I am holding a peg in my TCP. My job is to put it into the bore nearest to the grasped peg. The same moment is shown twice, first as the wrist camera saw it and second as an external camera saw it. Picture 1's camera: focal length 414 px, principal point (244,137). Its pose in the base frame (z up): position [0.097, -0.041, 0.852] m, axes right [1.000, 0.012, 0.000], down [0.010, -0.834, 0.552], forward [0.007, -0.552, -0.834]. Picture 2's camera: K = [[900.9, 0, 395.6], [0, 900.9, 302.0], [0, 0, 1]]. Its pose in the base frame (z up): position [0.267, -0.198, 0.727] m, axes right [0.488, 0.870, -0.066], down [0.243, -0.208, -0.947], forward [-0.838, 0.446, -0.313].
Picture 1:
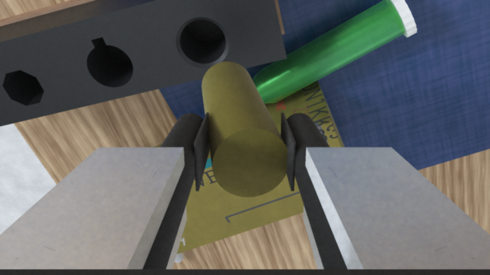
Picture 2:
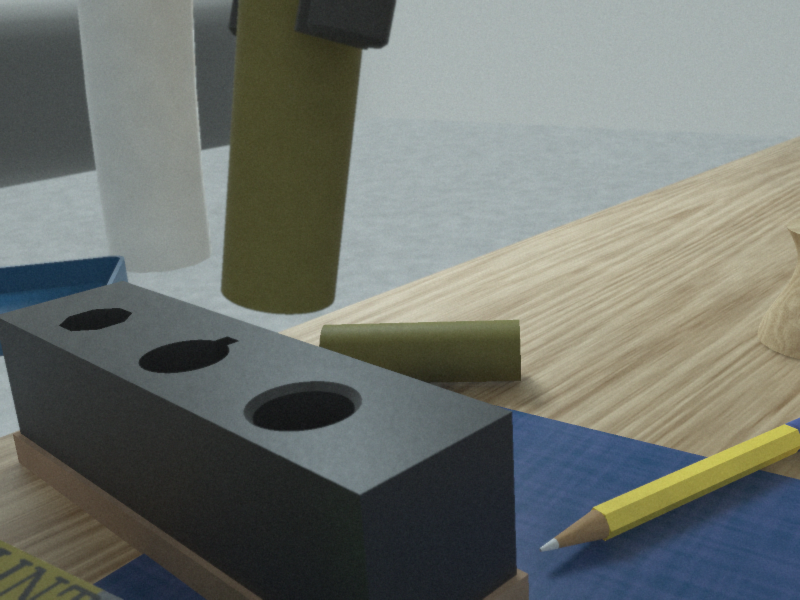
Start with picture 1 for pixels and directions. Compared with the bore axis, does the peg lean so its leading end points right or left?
Left

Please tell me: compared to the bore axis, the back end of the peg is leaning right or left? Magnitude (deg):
6° right

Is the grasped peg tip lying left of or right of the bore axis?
Right

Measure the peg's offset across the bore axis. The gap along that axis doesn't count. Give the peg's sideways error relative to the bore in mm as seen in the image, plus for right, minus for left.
+15.8 mm

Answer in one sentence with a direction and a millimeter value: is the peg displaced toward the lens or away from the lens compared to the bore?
It is displaced 5.9 mm away from the lens.

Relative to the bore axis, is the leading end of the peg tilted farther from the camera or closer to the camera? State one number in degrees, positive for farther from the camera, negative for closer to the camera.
10
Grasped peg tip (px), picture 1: (227,86)
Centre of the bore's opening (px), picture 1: (202,43)
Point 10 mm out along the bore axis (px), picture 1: (200,50)
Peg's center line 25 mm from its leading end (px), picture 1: (232,103)
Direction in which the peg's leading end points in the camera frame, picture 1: [-0.13, -0.42, 0.90]
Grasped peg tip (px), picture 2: (278,292)
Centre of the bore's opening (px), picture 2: (303,404)
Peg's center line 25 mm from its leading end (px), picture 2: (288,180)
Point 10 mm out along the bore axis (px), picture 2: (299,367)
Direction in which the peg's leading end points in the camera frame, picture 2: [-0.13, 0.93, 0.35]
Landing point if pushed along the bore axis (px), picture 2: (294,435)
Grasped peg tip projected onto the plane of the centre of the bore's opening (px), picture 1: (229,58)

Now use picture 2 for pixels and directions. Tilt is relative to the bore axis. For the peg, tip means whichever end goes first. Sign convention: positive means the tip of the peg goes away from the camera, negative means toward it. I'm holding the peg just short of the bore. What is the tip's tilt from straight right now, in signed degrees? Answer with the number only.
4

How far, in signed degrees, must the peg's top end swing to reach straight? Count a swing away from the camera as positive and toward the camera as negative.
+4°

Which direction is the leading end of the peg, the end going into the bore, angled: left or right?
left

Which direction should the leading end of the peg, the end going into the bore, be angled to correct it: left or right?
right
